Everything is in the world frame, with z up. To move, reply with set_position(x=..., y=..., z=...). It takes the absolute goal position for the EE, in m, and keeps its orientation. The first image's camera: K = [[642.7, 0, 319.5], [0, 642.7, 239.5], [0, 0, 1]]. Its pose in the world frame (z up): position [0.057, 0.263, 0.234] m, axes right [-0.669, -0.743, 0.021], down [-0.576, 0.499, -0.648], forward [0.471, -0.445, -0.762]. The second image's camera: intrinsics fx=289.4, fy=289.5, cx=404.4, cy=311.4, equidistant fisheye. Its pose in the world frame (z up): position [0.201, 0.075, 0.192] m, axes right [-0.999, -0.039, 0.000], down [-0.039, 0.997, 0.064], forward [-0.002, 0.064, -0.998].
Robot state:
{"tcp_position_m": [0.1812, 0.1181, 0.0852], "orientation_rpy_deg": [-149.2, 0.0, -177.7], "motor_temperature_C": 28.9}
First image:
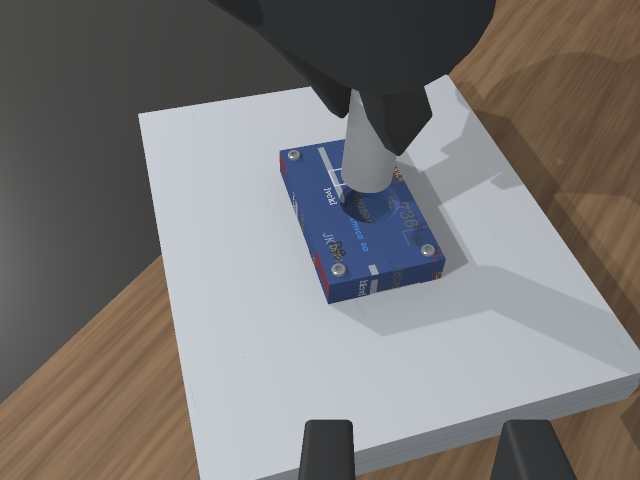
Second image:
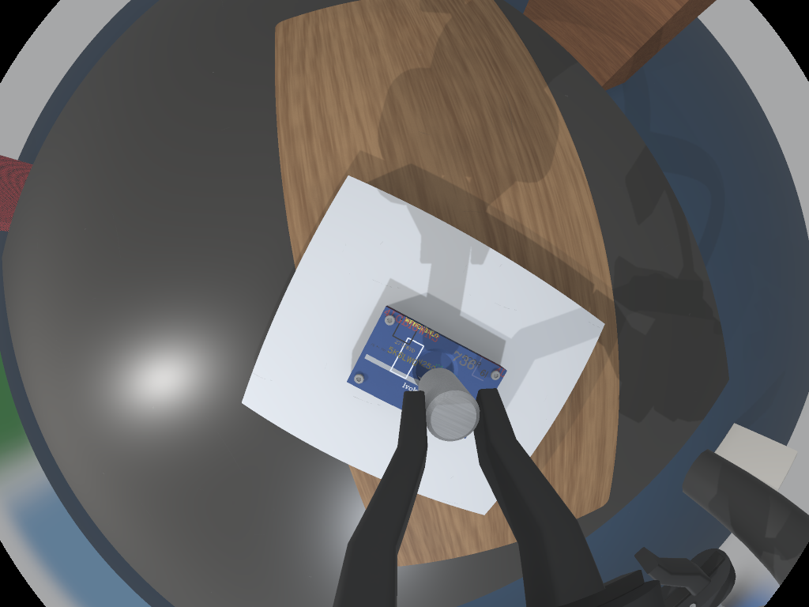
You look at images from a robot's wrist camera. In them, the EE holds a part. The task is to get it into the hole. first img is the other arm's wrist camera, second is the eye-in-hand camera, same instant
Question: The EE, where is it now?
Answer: [0.1812, 0.1181, 0.0852]
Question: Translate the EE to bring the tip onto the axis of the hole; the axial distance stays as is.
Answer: set_position(x=0.1812, y=0.1140, z=0.0852)
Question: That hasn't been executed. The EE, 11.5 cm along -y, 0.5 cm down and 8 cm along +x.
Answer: set_position(x=0.2612, y=0.0031, z=0.0802)
